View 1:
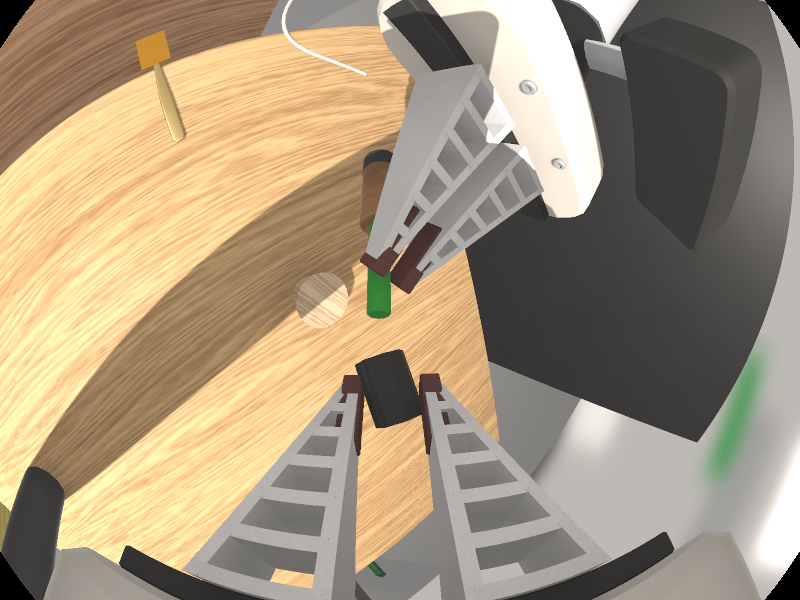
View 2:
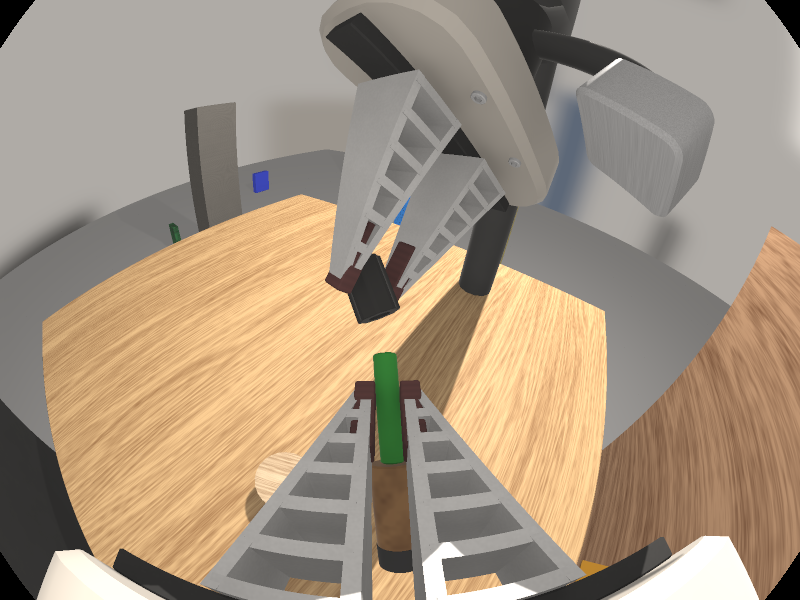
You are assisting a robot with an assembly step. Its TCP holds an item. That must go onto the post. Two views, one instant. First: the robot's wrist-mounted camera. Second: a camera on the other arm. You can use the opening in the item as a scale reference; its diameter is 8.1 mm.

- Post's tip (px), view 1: (378, 314)
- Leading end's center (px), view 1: (378, 357)
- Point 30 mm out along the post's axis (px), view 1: (379, 411)
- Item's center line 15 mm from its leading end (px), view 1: (394, 403)
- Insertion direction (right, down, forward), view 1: [-0.03, -0.91, 0.42]
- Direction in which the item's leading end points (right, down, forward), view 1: [-0.33, -0.91, 0.26]
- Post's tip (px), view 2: (384, 354)
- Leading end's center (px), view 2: (379, 316)
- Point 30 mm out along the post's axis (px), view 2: (379, 271)
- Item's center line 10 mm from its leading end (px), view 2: (369, 289)
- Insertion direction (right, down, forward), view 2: [0.08, 0.94, -0.34]
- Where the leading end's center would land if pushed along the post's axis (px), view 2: (381, 354)
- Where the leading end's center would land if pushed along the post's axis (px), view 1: (378, 316)
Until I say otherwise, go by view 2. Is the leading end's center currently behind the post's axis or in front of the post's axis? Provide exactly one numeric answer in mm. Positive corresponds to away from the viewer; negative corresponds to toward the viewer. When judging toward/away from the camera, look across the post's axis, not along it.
0.9
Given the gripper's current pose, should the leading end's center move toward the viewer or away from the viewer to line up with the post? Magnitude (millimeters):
0.9 mm toward
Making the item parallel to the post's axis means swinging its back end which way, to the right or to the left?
Right
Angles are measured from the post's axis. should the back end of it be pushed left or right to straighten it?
right
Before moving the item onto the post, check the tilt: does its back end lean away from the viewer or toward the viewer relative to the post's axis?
Toward
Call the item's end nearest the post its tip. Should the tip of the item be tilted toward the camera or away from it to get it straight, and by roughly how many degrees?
Toward the camera, 9.3°
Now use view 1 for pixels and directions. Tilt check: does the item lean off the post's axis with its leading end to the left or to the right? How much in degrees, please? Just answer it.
18.0° left
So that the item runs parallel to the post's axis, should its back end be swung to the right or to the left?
Left
